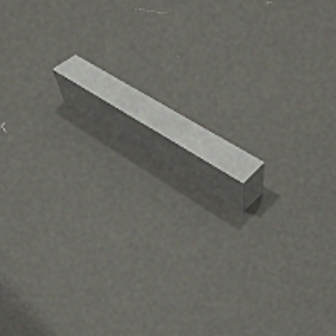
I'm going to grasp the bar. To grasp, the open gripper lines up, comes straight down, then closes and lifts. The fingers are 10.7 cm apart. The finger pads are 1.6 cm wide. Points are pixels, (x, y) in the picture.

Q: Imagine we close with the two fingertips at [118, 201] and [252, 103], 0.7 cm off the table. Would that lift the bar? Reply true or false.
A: true
